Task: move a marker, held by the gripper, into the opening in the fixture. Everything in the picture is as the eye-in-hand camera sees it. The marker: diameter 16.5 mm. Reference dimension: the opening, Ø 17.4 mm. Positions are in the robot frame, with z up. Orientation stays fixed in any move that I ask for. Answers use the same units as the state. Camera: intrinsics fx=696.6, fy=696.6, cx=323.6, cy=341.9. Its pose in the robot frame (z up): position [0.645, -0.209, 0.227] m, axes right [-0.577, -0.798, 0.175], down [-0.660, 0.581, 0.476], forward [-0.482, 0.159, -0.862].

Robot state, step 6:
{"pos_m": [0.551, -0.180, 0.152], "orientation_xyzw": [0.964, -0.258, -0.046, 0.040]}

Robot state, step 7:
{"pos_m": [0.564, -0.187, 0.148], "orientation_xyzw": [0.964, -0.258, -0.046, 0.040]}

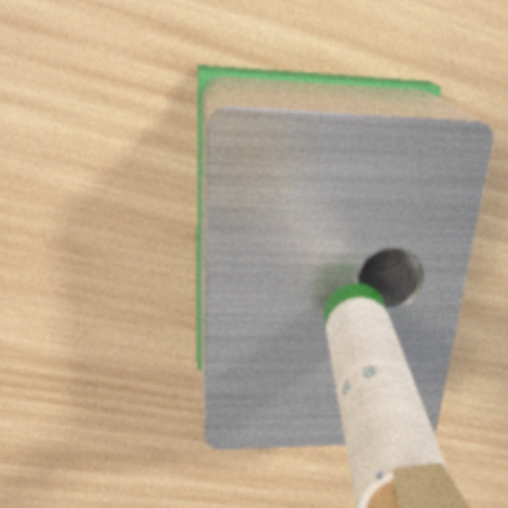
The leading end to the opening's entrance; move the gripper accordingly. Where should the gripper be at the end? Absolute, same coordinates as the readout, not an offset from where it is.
[0.564, -0.199, 0.146]
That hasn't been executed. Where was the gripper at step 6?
[0.551, -0.180, 0.152]
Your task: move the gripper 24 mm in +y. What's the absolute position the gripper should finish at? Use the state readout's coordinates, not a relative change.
[0.564, -0.163, 0.148]
